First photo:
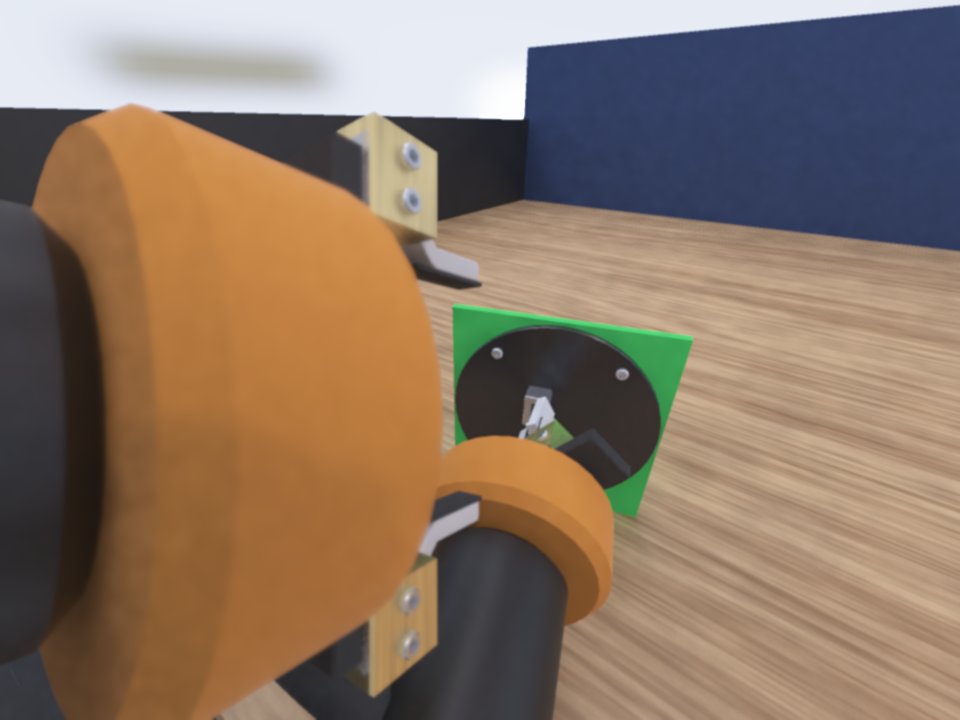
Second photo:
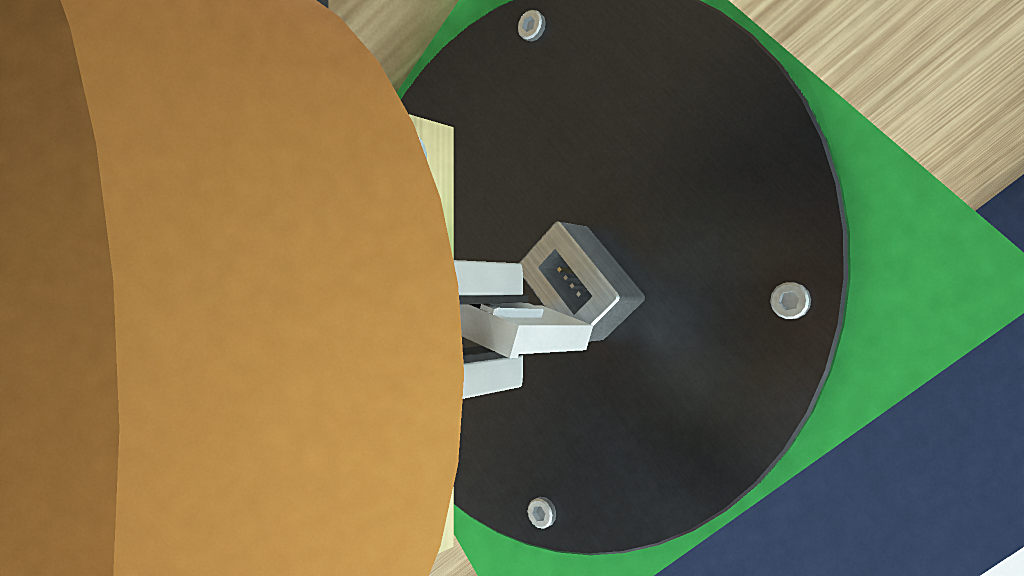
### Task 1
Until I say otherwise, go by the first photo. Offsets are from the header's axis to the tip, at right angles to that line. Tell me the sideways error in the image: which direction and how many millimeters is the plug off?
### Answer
Right, 4.3 mm
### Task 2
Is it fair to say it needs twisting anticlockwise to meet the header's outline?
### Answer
No
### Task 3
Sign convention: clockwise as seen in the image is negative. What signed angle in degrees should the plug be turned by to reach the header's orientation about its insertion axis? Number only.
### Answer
-31
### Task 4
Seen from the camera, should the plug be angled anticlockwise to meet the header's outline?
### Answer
No
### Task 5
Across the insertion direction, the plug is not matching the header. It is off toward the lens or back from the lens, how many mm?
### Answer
Toward the lens, 6.9 mm.
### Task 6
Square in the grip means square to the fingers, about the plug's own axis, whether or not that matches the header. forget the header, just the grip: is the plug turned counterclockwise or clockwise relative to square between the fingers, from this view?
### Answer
clockwise
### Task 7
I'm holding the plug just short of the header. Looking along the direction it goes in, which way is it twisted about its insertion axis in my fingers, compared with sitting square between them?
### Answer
Clockwise
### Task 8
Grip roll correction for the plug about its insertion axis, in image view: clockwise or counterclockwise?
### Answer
counterclockwise
